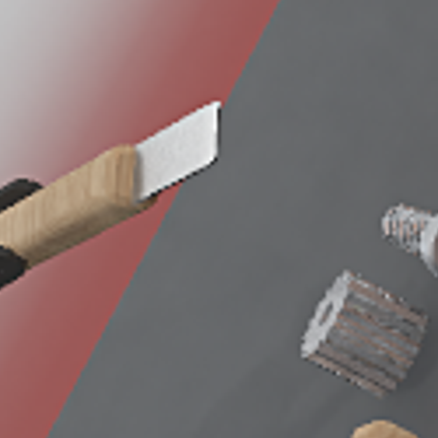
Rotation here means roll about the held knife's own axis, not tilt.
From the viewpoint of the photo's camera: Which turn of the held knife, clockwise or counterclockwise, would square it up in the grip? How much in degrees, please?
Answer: clockwise, 18 deg

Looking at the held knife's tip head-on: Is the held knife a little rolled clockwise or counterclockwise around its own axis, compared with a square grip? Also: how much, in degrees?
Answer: counterclockwise, 18 deg

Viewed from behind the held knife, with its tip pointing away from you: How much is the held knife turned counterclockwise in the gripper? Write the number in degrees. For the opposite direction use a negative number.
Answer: -18

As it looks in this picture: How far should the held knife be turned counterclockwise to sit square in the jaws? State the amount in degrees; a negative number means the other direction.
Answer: -18
